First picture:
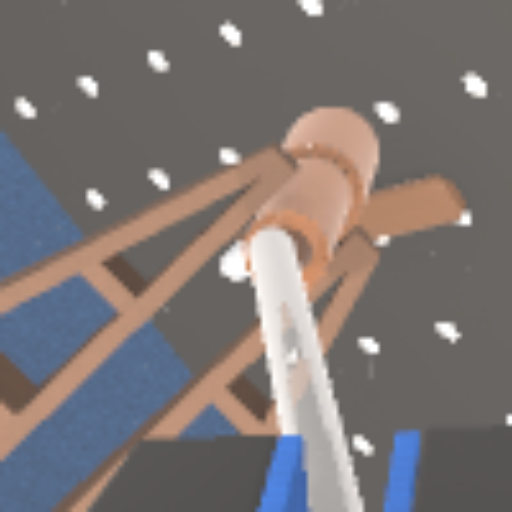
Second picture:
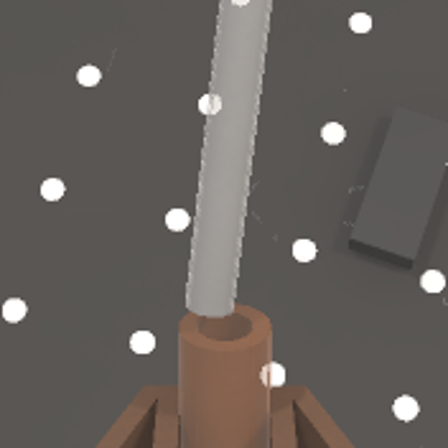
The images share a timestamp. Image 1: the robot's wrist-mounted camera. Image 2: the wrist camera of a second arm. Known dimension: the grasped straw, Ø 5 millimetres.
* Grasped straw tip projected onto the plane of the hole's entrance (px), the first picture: (273, 244)
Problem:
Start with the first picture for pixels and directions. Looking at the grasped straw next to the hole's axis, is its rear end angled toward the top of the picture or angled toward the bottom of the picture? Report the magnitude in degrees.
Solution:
0°
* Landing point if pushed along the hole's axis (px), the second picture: (209, 327)
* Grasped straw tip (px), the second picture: (209, 306)
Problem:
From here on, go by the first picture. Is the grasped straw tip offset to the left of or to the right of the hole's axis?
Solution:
Left
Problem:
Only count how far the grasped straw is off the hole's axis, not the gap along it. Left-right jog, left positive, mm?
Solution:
-1.4 mm
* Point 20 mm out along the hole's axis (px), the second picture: (226, 152)
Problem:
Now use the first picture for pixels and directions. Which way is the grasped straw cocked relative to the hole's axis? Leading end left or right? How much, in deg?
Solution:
Left, 9°
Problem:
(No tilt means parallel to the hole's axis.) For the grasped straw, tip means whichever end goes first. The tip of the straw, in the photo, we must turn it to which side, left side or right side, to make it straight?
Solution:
right
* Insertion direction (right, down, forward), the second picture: [0.00, 0.91, 0.42]
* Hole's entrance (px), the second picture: (225, 326)
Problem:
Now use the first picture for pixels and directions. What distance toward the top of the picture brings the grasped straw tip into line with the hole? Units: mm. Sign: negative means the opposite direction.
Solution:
-1.0
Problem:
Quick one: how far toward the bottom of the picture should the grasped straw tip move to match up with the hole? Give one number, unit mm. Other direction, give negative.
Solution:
1.0
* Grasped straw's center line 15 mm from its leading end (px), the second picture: (225, 170)
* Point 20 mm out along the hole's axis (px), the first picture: (265, 297)
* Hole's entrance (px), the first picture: (285, 253)
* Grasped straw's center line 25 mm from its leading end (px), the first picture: (283, 304)
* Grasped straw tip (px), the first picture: (271, 249)
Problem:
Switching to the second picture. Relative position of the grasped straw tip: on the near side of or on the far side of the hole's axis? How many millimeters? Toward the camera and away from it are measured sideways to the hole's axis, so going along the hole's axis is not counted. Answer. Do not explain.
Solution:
Near side, 0.3 mm
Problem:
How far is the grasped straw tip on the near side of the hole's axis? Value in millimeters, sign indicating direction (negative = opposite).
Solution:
0.3
